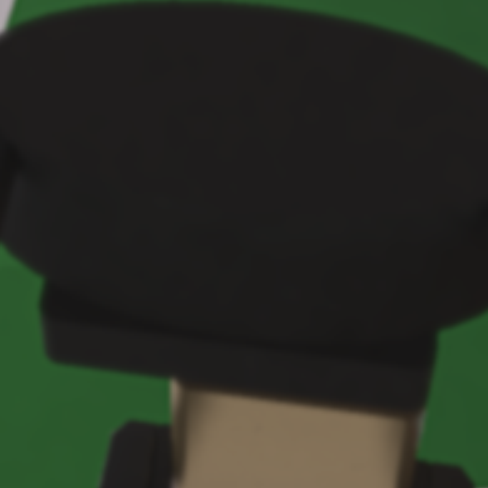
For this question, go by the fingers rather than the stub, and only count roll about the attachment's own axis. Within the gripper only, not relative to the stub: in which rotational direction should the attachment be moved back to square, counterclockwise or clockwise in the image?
Counterclockwise
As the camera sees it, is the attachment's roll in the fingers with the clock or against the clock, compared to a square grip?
with the clock
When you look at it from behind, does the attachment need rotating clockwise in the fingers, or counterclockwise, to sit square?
counterclockwise
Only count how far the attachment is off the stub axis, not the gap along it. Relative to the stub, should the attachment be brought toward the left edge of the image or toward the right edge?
It should be brought toward the right edge.
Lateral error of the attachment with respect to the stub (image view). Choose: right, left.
Left
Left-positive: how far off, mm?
5.5 mm
